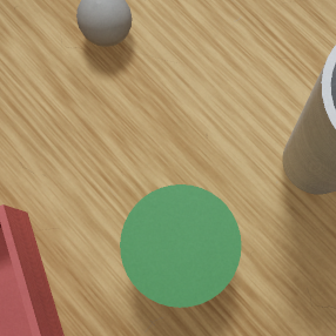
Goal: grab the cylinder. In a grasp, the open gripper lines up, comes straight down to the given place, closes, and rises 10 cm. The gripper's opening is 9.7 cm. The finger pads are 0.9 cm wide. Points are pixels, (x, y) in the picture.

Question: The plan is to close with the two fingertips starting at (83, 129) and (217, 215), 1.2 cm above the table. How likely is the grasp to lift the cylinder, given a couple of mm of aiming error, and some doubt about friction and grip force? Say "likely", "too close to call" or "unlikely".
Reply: unlikely
